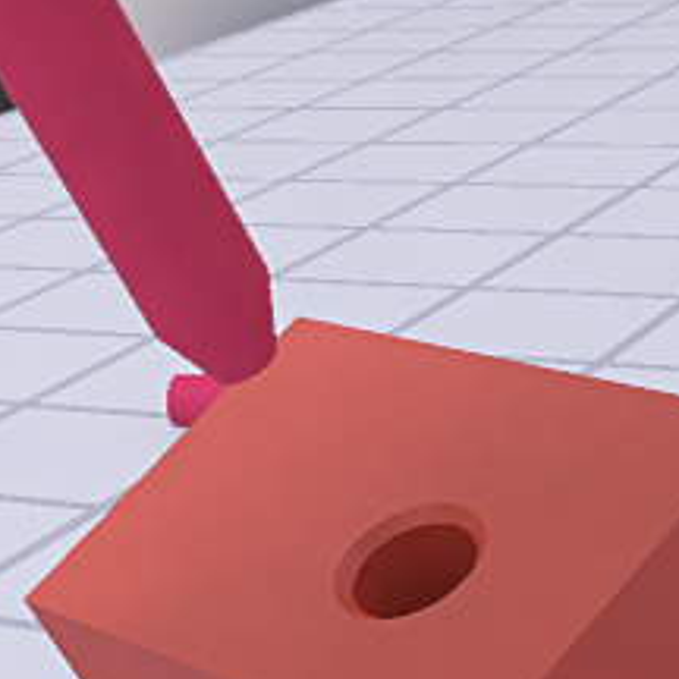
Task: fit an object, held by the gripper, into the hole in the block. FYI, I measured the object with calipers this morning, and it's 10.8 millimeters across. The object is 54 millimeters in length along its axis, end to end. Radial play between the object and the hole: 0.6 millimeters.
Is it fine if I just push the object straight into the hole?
Not yet. Swing the object's back end 4.8 degrees to the near side, pivoting on its tip. Move the object 3.8 mm right and 1.7 mm to the near side. Then slide it straight in.
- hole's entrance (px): (408, 560)
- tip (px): (246, 362)
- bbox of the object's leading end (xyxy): [215, 340, 277, 385]
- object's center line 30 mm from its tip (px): (68, 57)
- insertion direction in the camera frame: [0.45, 0.67, 0.59]
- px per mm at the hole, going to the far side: 6.8
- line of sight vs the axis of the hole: 53.2 degrees
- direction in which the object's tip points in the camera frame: [0.48, 0.71, 0.52]
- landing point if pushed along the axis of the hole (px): (365, 571)
